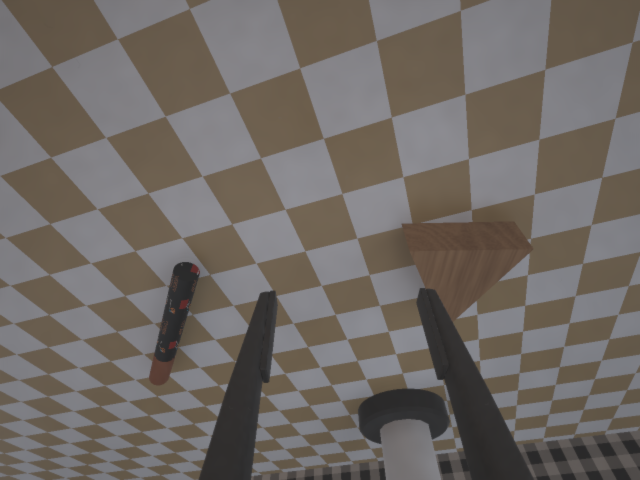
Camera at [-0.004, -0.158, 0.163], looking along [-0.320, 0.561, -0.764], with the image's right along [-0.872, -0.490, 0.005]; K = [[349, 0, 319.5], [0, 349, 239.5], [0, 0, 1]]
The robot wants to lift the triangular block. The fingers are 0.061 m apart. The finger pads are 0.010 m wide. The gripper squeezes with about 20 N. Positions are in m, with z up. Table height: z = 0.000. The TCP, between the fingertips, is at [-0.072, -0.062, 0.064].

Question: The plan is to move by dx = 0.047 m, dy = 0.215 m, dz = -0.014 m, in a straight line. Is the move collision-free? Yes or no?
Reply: Yes

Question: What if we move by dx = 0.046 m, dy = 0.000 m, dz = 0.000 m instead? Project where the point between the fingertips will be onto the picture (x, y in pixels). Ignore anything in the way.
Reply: [248, 258]

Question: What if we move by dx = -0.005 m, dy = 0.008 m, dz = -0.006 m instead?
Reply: [346, 299]

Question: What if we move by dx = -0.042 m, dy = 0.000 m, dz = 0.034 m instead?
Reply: [441, 394]

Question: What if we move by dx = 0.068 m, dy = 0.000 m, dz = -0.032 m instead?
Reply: [212, 191]
